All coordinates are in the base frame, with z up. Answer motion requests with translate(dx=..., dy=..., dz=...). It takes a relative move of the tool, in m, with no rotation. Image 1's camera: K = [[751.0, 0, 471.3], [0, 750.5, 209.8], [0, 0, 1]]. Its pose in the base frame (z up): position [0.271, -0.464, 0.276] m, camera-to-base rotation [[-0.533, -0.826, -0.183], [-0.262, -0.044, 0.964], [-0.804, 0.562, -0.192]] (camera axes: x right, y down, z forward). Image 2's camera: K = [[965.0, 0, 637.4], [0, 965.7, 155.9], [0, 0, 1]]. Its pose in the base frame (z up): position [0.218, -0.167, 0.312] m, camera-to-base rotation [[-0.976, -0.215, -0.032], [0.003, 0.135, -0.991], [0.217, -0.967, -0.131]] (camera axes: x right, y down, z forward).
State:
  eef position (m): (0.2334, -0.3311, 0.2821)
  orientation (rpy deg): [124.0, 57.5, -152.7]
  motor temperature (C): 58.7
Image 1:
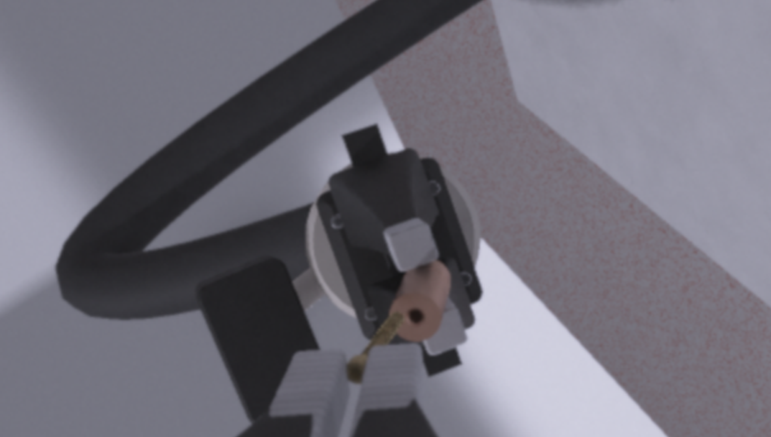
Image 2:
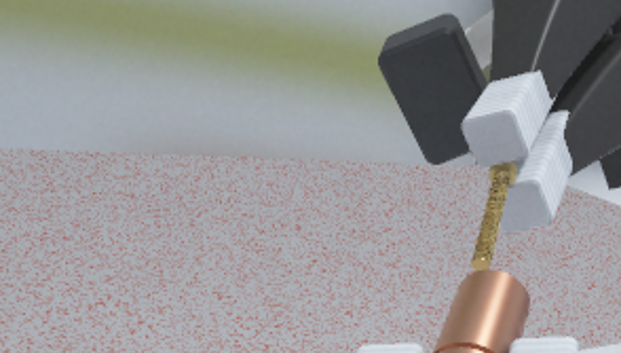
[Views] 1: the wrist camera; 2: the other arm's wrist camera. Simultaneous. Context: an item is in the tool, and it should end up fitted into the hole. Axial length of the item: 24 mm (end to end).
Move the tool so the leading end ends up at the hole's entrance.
translate(dx=-0.0035, dy=0.0052, dz=-0.0033)
